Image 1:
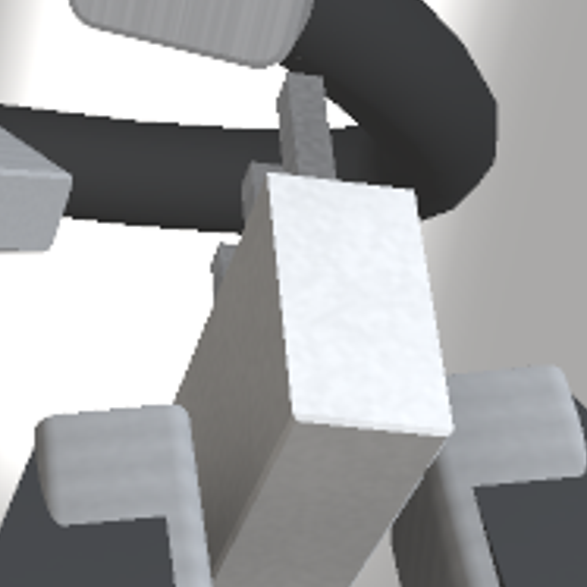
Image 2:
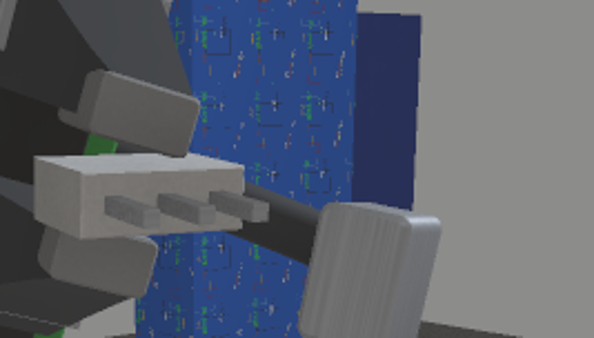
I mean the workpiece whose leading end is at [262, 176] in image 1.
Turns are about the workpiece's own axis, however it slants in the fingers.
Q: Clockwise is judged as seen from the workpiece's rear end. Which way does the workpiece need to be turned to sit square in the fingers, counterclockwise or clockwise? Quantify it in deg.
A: counterclockwise, 15.6 degrees
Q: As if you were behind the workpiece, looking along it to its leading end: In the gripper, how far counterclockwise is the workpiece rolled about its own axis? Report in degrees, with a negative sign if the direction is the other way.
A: -15.6
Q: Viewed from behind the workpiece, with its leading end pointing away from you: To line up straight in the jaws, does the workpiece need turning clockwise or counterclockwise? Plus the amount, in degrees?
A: counterclockwise, 15.6 degrees
